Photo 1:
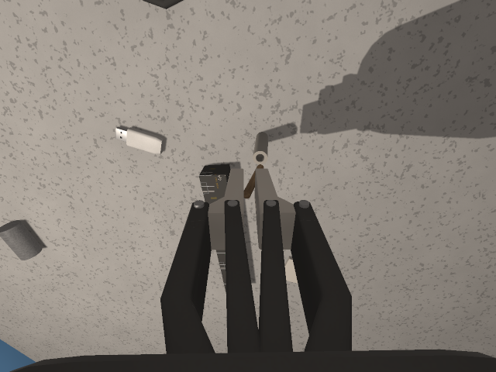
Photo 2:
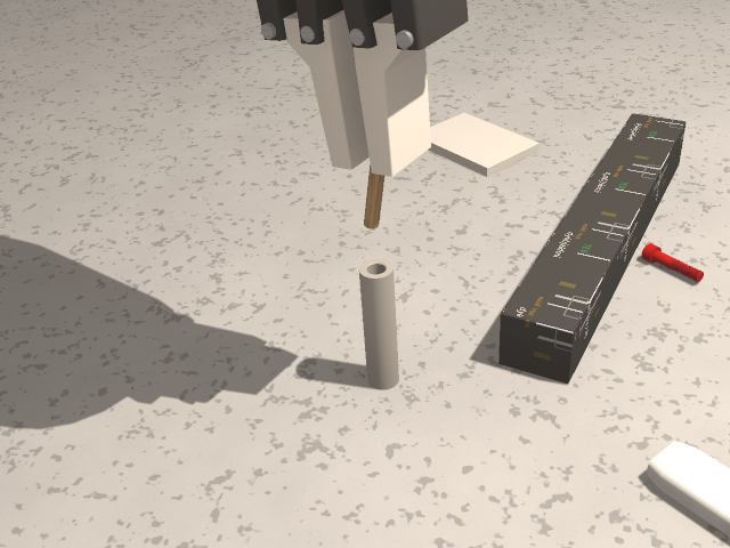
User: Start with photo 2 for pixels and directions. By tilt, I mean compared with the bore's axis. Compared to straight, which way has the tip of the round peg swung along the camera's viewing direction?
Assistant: Away from the camera

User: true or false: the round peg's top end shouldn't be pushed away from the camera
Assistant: false

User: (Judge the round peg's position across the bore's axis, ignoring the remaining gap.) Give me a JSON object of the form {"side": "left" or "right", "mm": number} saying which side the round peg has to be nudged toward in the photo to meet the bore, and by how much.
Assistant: {"side": "right", "mm": 0.7}

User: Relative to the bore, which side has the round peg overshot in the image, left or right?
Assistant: Left

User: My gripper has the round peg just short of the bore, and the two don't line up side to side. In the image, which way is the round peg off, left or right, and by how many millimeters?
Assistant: Left, 0.7 mm

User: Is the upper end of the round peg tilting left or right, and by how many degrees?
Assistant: Right, 8 degrees

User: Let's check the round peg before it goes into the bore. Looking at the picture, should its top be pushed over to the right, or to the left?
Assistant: Left
